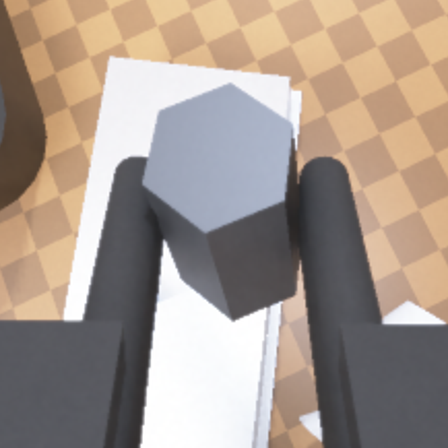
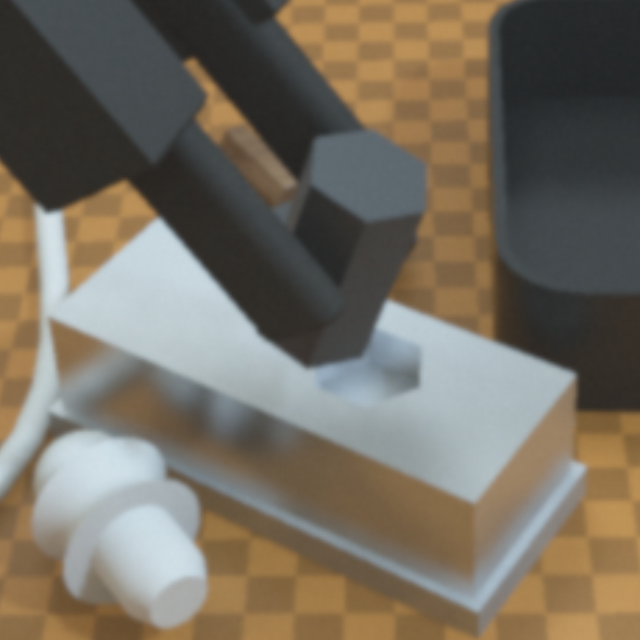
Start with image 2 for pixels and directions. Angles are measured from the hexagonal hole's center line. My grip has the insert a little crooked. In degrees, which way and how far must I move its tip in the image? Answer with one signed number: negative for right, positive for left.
-17°

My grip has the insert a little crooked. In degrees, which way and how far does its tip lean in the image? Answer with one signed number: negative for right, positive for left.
17°

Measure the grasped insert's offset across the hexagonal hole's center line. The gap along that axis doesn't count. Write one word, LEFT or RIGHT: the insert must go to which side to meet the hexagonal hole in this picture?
RIGHT

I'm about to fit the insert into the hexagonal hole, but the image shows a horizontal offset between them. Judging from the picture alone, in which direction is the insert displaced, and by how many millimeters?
Left, 10 mm.

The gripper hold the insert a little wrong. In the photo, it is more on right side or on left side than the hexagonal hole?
Left side

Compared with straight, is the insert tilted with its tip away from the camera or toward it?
It's tilted with its tip away from the camera.

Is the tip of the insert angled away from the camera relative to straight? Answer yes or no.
yes

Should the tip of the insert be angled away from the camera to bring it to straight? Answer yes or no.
no

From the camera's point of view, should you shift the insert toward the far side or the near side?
The far side

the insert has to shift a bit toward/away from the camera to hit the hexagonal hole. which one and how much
away, 13 mm
